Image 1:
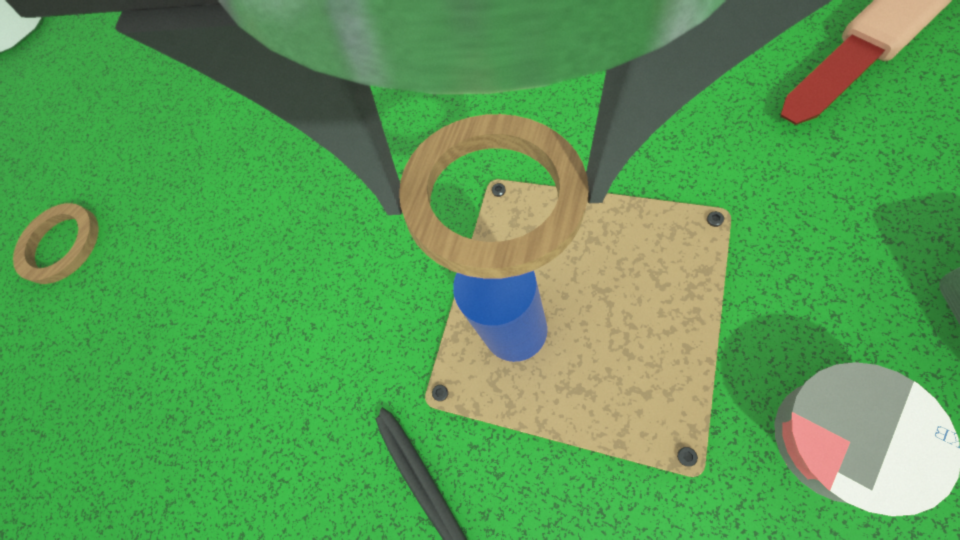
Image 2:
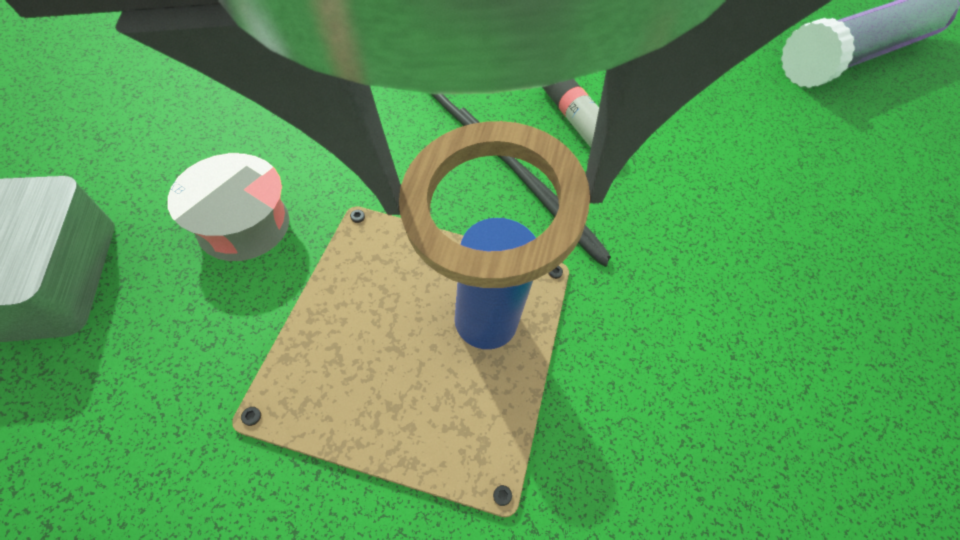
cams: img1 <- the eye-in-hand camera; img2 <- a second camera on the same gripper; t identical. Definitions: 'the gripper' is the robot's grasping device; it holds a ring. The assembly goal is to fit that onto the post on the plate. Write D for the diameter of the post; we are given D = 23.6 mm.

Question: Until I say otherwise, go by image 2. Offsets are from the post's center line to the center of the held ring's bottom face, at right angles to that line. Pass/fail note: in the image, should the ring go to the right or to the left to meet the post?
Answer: To the right
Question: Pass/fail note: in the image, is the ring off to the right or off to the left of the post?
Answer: Off to the left
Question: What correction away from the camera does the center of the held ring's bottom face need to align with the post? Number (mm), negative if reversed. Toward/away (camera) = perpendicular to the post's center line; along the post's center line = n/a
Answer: 10
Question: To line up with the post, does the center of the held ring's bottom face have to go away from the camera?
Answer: Yes
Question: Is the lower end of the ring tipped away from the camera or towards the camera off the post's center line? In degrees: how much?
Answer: Away, 6°
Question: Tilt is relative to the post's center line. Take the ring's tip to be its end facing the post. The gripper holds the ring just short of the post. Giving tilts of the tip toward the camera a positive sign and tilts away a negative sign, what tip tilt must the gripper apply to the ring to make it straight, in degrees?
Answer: +6°
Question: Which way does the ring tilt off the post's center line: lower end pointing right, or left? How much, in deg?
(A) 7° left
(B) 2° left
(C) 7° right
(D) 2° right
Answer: C
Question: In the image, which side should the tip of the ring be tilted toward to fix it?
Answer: Left
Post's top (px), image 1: (494, 284)
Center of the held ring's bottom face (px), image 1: (493, 197)
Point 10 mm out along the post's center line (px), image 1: (487, 271)
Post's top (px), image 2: (500, 250)
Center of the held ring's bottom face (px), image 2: (494, 206)
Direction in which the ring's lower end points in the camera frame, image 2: [0.05, 0.45, 0.89]
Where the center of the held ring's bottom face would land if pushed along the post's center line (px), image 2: (482, 276)
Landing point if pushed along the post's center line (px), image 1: (511, 254)
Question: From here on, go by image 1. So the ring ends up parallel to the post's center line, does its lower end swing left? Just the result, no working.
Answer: No
